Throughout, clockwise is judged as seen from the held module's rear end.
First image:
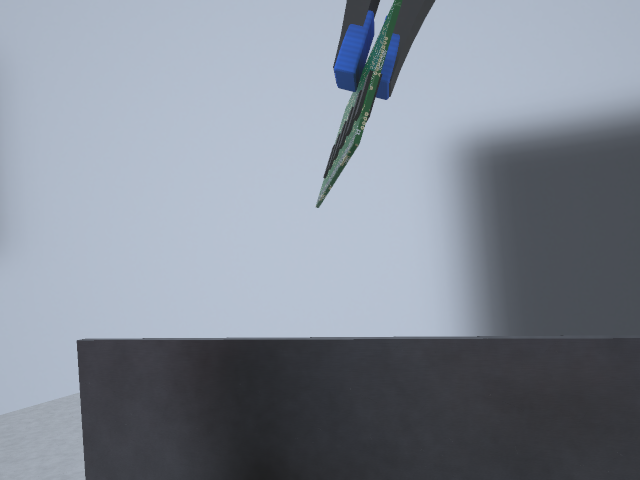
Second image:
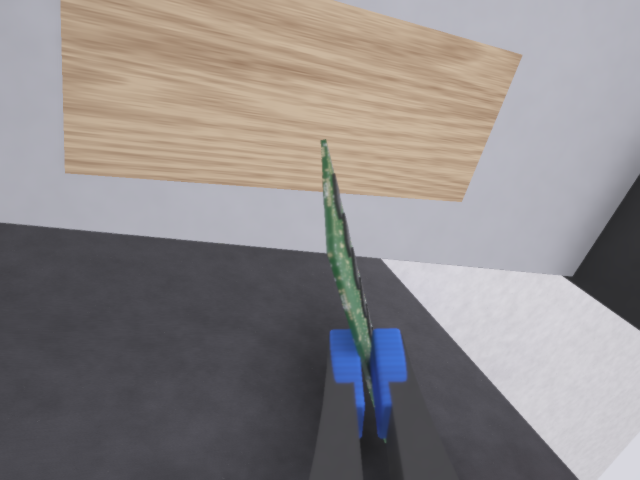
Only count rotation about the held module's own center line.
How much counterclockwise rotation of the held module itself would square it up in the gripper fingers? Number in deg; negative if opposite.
-12
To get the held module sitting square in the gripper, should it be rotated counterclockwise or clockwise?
Clockwise
